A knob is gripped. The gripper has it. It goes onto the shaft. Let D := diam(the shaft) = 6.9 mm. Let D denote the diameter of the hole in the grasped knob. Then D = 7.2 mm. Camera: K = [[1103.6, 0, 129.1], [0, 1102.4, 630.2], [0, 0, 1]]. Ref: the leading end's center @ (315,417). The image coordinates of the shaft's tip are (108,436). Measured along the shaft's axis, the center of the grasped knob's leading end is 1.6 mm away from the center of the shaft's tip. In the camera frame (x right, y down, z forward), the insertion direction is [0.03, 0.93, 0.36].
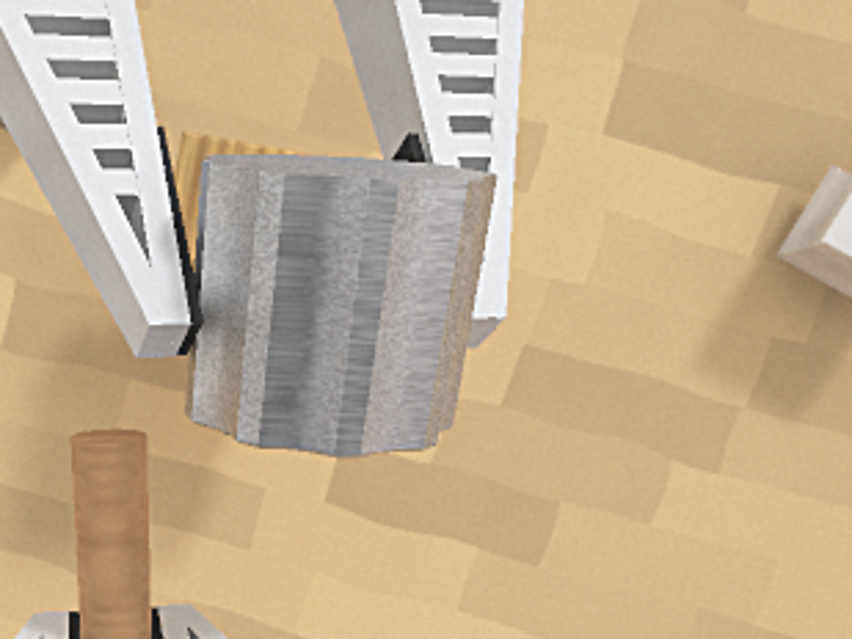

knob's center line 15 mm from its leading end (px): (336,238)
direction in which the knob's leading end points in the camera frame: [-0.04, 0.89, 0.45]
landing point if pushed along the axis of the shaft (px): (314,435)
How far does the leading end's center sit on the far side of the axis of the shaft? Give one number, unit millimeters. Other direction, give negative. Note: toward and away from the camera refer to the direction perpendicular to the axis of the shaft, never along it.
-1
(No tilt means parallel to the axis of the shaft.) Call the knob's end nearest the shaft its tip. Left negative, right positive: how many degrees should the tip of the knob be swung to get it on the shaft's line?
4.5°
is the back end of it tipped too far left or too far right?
right
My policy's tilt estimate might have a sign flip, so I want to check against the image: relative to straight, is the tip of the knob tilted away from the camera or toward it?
The tip is tilted away from the camera.
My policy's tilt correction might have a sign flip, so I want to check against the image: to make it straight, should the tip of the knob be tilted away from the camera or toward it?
The tip should be tilted toward the camera.
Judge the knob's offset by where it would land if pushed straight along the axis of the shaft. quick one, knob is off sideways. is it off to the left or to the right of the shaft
to the right
